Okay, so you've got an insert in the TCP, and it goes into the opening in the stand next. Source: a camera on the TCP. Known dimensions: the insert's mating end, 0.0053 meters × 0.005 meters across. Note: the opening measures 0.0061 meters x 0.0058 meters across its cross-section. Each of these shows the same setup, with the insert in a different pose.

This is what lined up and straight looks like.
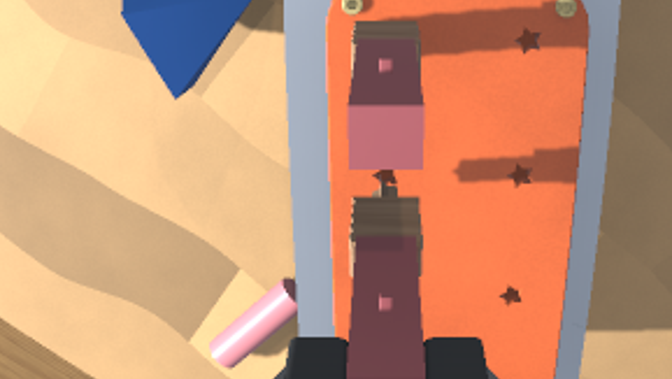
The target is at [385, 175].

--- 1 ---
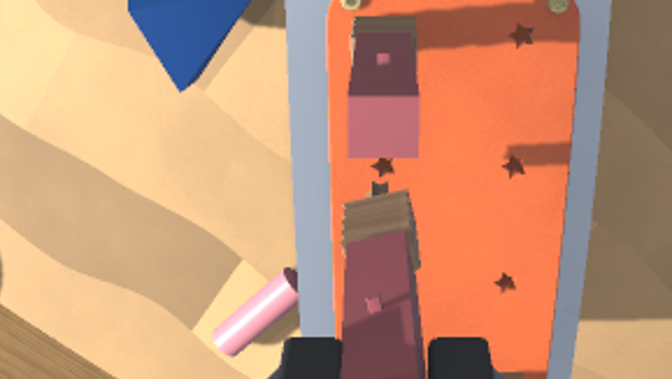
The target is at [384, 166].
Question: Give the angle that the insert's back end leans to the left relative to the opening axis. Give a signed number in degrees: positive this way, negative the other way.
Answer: -1

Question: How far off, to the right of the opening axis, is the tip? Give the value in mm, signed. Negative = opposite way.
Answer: -1

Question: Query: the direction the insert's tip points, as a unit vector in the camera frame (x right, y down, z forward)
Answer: [-0.02, -0.42, 0.91]

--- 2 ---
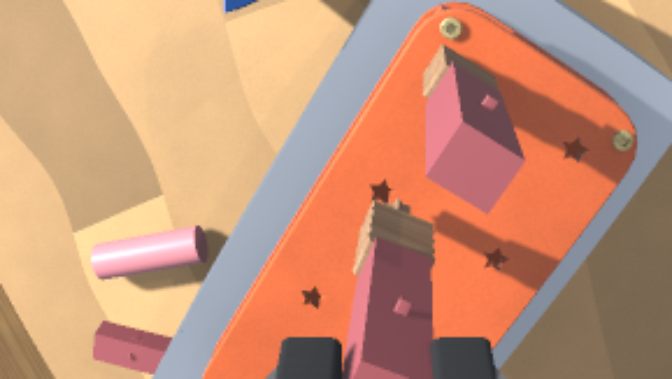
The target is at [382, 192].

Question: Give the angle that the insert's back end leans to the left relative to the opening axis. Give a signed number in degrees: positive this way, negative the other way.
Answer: 0

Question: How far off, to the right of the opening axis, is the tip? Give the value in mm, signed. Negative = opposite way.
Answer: 4

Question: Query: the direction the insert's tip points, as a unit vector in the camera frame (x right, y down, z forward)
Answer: [0.04, -0.36, 0.93]

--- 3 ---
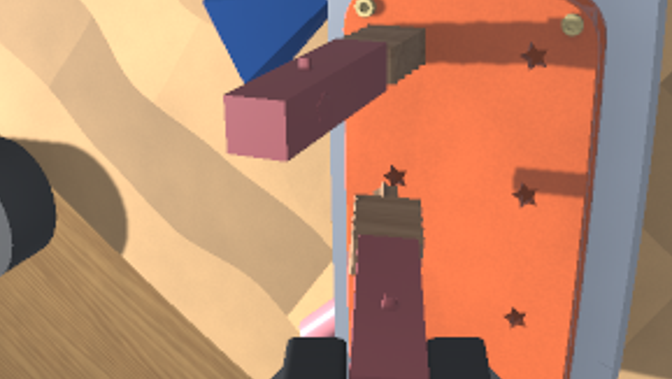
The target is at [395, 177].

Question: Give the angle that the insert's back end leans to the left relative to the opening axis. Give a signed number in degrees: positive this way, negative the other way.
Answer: -21

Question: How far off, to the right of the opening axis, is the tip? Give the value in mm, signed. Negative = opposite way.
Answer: 3

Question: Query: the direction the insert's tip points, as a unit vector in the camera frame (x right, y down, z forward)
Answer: [0.00, -0.42, 0.91]

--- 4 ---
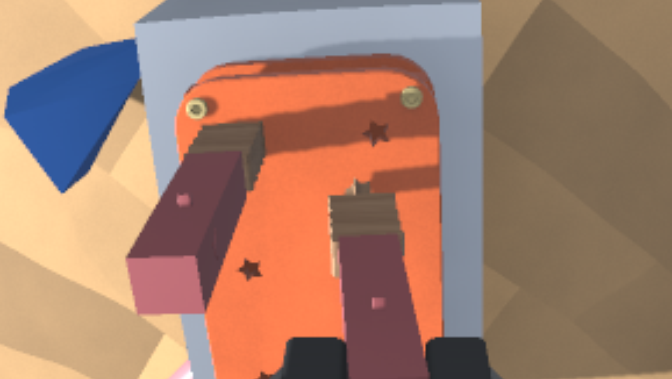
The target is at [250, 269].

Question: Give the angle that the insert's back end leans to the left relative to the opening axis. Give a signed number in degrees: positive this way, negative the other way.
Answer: -5

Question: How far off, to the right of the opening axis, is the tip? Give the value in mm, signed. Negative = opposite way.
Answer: 19

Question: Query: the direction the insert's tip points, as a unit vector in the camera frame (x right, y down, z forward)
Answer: [-0.09, -0.43, 0.90]

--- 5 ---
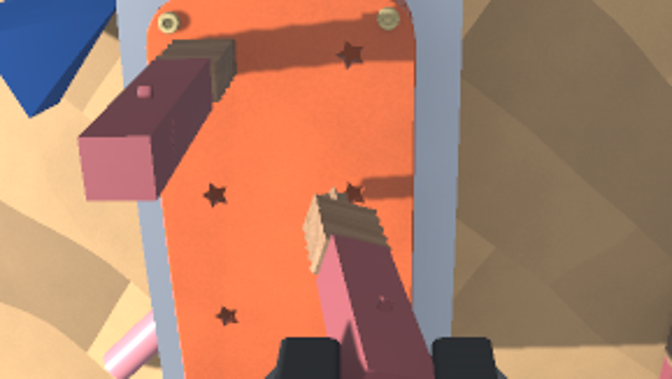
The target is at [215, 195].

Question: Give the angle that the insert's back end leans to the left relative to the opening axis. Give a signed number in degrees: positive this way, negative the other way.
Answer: -9

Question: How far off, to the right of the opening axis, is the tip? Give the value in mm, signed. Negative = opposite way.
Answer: 24

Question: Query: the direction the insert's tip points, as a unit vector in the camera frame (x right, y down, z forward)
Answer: [-0.17, -0.40, 0.90]

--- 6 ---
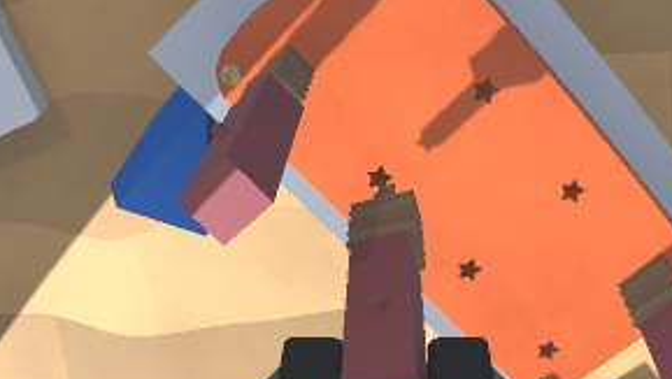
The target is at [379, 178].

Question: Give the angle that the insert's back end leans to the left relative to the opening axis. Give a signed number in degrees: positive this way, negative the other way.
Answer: -1

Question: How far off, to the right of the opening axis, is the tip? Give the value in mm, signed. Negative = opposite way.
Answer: 2

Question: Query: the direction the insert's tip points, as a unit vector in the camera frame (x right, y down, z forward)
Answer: [0.00, -0.42, 0.91]

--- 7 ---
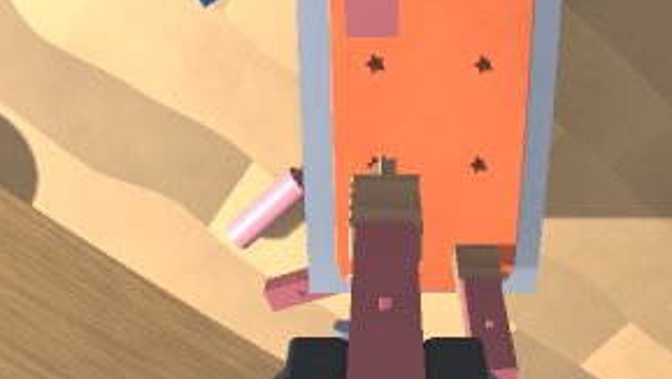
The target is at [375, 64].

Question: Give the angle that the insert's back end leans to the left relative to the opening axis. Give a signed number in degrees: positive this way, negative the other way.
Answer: 0

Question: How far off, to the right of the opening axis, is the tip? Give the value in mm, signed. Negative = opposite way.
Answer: 3

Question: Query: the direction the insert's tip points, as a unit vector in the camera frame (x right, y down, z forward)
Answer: [0.00, -0.51, 0.86]
